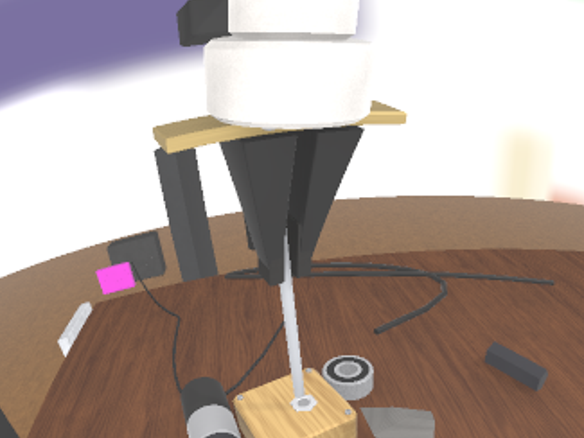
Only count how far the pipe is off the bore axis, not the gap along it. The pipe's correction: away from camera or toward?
Away from the camera.
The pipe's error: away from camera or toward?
Toward the camera.
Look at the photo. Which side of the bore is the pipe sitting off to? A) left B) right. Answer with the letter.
A
